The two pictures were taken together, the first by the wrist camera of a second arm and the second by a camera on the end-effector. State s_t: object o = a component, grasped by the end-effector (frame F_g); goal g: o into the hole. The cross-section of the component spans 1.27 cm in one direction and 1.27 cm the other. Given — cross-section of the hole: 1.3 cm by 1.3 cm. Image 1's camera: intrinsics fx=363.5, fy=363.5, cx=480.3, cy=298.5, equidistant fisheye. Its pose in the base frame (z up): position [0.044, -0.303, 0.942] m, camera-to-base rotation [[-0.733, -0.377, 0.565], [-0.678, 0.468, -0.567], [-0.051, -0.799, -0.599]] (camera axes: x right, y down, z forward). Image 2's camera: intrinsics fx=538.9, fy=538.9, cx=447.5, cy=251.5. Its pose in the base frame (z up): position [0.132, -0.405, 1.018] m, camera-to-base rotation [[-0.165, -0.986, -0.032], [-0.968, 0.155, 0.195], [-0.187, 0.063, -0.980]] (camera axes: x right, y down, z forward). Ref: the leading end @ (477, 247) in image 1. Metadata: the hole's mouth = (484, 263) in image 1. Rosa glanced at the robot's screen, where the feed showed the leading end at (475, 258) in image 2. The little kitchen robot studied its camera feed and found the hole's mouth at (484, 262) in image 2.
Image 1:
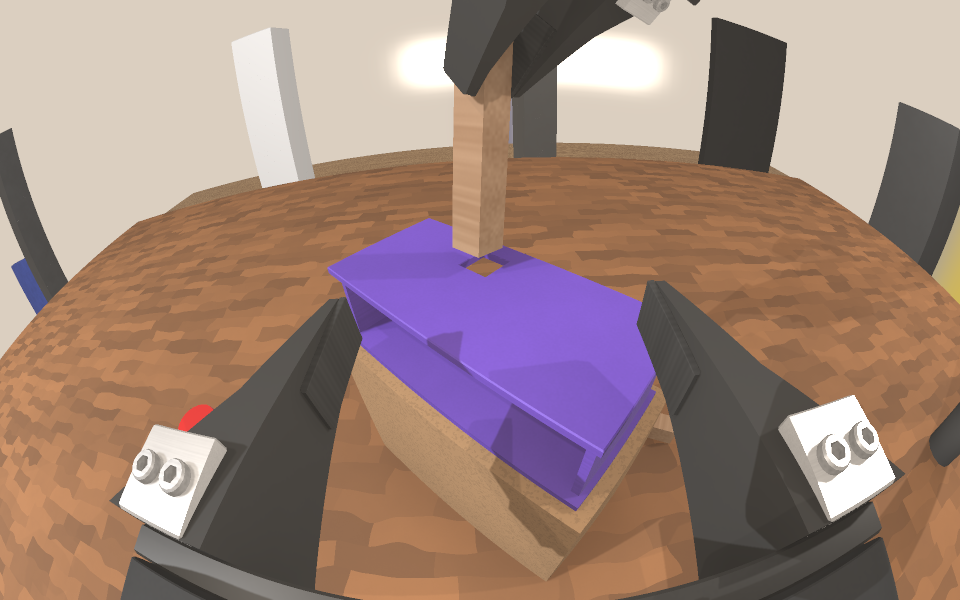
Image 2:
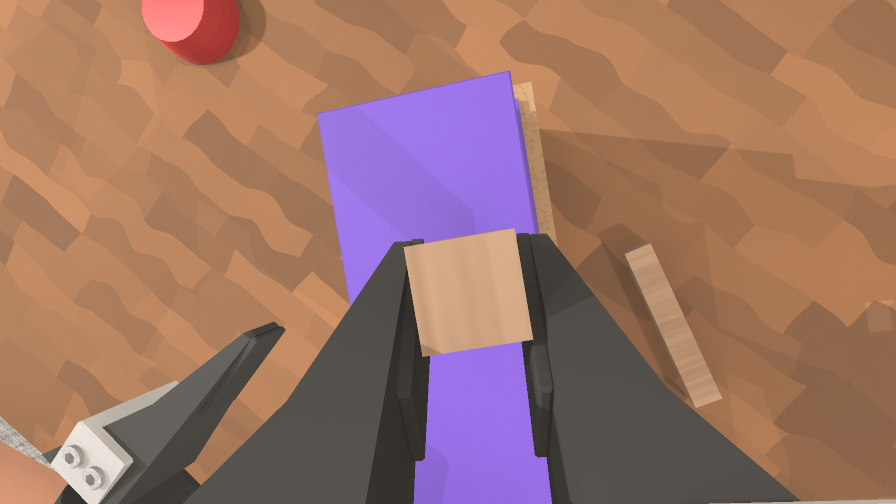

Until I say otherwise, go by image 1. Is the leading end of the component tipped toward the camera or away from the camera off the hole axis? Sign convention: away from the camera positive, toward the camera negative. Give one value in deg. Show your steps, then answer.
If it were straight, the component would be seen about 61° from end-on
It's seen about 67° from end-on
Its back end leans 67 - 61 = 6° away from the camera, so its leading end points toward the camera
Final answer: -6
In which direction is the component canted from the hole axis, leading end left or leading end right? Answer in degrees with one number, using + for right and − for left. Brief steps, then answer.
Leading end at (477, 247)
50 mm back along its center line: (482, 104)
If it were straight, that would be at (468, 105)
The difference has a component of 13.8 px right
At about 3.24 px/mm, that's 13.8 / 3.24 = 4.3 mm
Its back end leans asin(4.3 / 50) = 5° that way, so its leading end points left
Final answer: -5
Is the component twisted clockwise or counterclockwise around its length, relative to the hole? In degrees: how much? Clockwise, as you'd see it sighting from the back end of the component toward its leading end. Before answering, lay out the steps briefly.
Across its leading end, its midline runs from (465, 242) to (490, 252)
Matched to the hole, that would run from (465, 242) to (490, 252)
So it's rolled about 0°
Final answer: 0°
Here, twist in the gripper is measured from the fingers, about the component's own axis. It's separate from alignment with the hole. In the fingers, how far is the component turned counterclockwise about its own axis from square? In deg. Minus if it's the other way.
6
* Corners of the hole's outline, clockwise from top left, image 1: (459, 264), (483, 250), (509, 261), (485, 276)
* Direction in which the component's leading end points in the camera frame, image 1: [-0.03, 0.86, 0.52]
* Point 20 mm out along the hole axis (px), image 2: (473, 269)
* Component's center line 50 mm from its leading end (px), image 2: (472, 273)
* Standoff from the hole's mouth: 6.4 mm
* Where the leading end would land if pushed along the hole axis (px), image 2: (478, 257)
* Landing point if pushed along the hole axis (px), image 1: (478, 262)
